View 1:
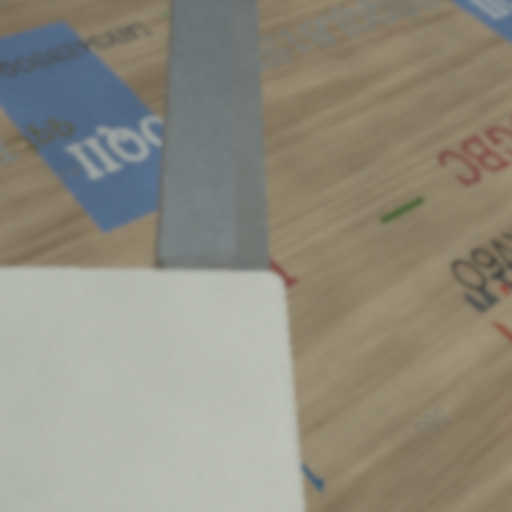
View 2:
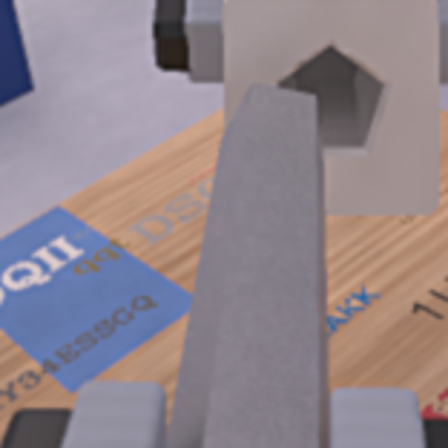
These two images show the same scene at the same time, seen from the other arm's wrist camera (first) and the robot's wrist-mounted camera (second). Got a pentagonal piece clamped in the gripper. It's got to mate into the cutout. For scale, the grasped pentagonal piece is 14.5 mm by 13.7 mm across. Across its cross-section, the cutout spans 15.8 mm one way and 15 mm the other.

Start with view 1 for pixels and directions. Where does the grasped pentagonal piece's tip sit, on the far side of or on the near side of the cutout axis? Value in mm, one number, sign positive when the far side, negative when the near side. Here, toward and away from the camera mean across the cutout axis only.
-0.1

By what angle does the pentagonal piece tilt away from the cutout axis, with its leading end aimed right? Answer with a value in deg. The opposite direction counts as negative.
-1

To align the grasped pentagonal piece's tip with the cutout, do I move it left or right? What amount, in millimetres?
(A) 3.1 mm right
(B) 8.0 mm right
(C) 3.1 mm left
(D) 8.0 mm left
D

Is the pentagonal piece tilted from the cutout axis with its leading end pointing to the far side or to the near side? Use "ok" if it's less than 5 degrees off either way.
ok

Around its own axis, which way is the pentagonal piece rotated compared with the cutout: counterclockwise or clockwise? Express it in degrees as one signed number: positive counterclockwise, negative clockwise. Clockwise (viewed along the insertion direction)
25

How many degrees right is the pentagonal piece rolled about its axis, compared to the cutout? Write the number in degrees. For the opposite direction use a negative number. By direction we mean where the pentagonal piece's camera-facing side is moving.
25

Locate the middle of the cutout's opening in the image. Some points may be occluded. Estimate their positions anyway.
(134, 368)

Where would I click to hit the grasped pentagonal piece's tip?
(207, 296)

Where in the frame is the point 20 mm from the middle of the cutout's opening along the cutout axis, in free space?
(141, 220)

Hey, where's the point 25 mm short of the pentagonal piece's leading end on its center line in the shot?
(209, 135)

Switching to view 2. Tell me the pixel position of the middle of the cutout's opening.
(331, 103)

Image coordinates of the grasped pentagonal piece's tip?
(275, 129)

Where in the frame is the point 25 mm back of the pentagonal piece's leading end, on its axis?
(269, 217)

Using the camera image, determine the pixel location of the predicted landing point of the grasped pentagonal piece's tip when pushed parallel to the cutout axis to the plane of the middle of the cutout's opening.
(275, 103)

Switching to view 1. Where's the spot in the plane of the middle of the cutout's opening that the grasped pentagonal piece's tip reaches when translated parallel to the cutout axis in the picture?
(208, 369)

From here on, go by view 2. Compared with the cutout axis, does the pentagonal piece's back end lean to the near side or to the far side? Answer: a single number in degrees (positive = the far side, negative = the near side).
-1
